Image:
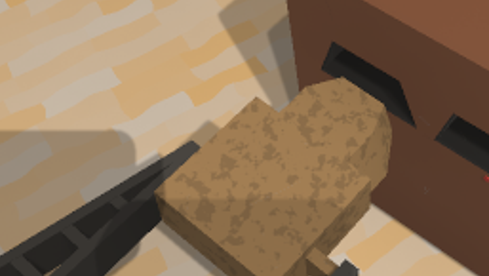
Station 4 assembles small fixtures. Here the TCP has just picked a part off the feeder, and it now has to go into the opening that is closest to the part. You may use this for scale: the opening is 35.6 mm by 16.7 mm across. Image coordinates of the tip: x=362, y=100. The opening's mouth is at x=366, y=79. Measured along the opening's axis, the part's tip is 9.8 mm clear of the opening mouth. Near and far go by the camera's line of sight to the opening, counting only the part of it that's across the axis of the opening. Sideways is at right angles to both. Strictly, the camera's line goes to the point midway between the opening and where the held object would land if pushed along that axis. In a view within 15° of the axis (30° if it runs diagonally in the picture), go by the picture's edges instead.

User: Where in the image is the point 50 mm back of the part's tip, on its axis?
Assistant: x=240, y=225
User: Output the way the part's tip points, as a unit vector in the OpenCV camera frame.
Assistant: [0.63, -0.58, 0.51]
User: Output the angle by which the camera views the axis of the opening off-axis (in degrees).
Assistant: 62°
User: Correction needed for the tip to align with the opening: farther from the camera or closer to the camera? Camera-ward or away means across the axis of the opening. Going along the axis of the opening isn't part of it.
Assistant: Farther
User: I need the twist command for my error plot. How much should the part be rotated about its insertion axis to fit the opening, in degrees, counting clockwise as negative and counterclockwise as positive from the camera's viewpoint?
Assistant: 4°
